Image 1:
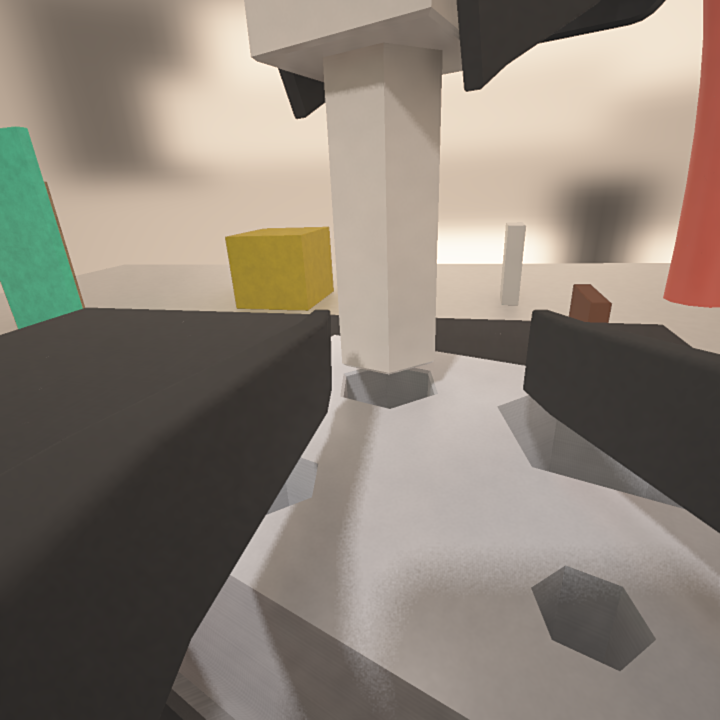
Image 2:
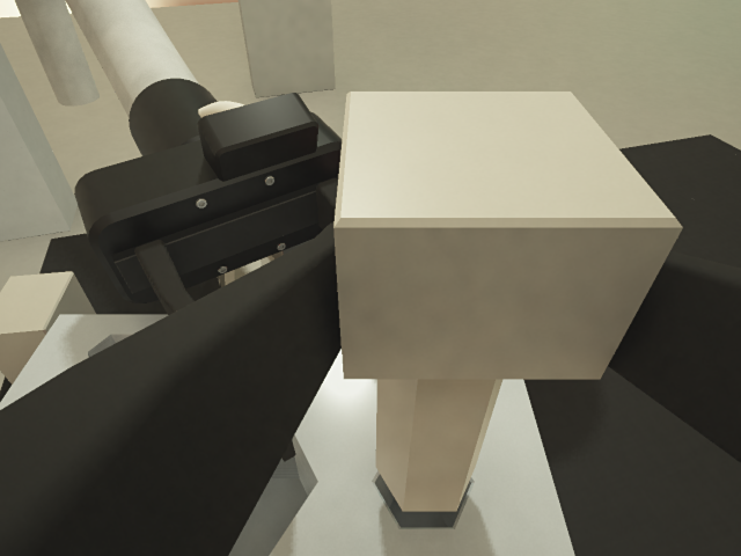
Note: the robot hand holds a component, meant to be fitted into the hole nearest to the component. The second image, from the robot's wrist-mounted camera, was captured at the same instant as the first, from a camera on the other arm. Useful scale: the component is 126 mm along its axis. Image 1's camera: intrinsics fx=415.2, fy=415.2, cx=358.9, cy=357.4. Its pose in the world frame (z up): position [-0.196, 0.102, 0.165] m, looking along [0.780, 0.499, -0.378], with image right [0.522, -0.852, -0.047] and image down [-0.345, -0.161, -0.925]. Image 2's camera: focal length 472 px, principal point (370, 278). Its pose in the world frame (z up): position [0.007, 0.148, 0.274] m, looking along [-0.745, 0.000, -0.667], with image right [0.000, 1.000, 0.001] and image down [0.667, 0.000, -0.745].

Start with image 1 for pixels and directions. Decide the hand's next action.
It's lined up and straight, so guide it straight in.
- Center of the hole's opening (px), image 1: (387, 382)
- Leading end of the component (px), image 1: (387, 355)
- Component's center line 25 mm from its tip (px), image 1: (385, 286)
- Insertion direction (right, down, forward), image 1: [0.05, 0.92, 0.38]
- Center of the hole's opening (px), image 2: (423, 481)
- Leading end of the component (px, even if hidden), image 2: (425, 468)
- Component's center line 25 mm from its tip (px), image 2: (431, 432)
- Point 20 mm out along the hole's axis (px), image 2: (427, 455)
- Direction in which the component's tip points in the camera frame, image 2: [0.00, 0.74, 0.67]
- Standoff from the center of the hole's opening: 10.9 mm
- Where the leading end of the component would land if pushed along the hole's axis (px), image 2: (423, 482)
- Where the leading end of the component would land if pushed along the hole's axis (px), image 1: (387, 382)
